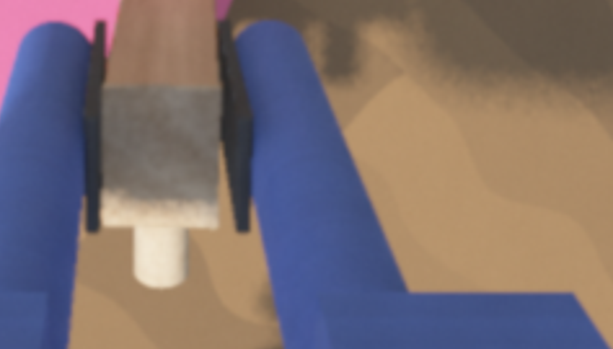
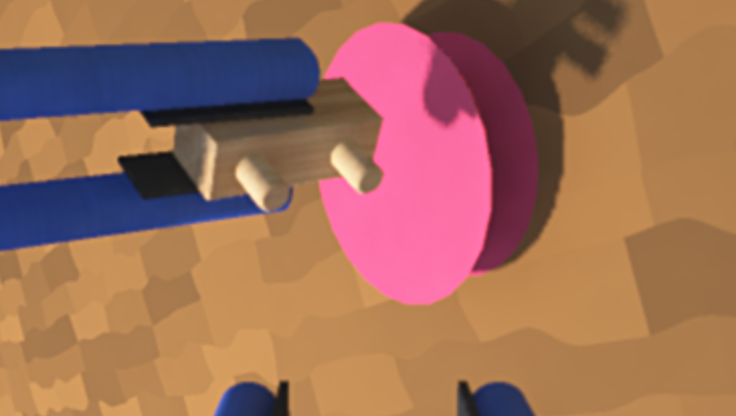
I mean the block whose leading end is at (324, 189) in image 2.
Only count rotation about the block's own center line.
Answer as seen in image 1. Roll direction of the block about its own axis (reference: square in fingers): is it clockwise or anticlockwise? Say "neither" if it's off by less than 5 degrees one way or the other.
neither
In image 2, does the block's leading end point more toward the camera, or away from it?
Toward
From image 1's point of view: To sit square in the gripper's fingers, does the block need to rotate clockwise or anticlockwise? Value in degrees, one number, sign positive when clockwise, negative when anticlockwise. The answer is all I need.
-2
